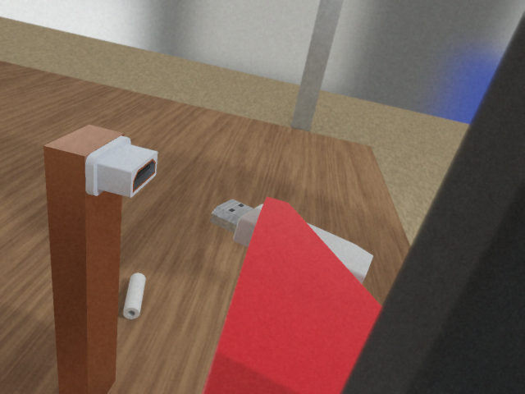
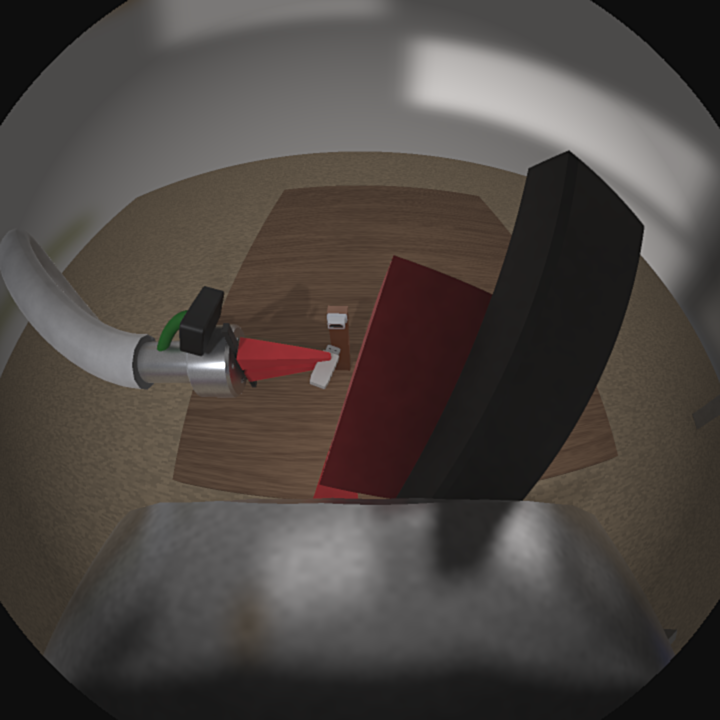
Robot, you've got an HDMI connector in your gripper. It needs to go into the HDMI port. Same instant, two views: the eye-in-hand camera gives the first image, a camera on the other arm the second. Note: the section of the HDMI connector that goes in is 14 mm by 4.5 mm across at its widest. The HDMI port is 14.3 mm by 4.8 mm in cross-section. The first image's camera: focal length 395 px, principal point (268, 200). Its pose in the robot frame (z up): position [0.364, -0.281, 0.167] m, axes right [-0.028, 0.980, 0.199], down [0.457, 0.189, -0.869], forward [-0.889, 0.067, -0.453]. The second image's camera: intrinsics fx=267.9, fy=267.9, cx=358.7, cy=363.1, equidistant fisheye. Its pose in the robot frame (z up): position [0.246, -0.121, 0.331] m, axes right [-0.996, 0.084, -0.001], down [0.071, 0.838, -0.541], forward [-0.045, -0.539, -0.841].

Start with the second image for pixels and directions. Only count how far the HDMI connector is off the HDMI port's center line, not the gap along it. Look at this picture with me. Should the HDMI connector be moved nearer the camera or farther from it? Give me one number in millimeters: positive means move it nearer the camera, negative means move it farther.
+5 mm
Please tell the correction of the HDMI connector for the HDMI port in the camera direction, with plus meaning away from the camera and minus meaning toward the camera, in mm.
-5 mm
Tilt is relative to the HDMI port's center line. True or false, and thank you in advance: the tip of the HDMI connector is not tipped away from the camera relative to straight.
True
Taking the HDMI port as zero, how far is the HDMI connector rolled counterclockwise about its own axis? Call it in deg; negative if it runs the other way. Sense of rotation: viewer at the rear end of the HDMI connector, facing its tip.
-8
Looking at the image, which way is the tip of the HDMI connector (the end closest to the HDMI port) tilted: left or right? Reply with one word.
right
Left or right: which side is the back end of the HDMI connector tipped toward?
Left
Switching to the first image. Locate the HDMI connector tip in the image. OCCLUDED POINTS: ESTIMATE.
(222, 208)
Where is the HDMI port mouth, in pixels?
(144, 173)
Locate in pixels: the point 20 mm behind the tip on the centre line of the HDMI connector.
(281, 235)
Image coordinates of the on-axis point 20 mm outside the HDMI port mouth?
(208, 189)
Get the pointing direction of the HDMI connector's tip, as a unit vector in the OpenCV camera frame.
[-0.88, -0.39, 0.27]
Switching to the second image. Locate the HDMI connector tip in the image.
(334, 347)
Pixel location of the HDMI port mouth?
(336, 325)
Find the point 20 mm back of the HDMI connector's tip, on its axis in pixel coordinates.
(327, 363)
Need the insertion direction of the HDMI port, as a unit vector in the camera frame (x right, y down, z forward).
[0.05, -0.84, 0.54]
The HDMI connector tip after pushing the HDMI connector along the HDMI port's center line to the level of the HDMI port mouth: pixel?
(336, 329)
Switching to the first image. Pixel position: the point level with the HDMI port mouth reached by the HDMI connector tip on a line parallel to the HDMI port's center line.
(143, 188)
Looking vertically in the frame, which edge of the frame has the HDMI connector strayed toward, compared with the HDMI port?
The bottom edge
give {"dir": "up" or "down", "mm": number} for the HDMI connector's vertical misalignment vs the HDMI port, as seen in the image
{"dir": "down", "mm": 4}
